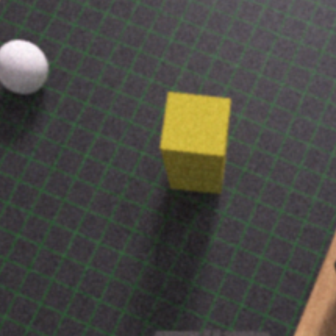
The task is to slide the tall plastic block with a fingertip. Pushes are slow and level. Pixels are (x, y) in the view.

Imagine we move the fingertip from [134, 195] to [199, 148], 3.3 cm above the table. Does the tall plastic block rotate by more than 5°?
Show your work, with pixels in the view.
In the view, it goes mostly right.
The center of mass is at [197, 148].
The push's line passes through the center of mass.
Pushing right, through the center of mass, slides it with almost no turn.
Answer: No.
